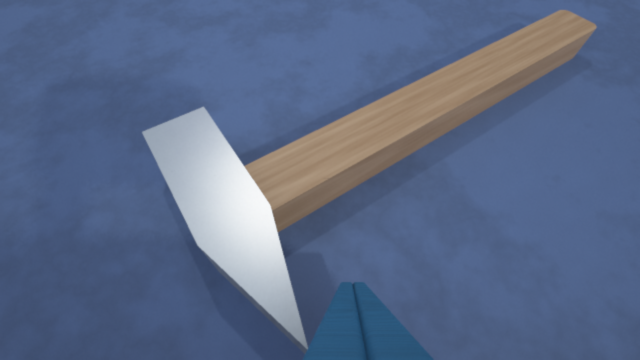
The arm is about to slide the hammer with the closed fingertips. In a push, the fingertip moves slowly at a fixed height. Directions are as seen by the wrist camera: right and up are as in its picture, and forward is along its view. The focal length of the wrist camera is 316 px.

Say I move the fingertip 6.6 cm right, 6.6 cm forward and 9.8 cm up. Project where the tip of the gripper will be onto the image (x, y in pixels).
(473, 46)

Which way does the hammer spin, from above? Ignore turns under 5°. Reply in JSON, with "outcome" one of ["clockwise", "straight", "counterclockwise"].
{"outcome": "counterclockwise"}

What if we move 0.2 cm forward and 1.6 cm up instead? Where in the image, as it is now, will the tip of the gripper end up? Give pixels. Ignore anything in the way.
(350, 240)

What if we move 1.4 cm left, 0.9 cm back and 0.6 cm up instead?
(300, 290)
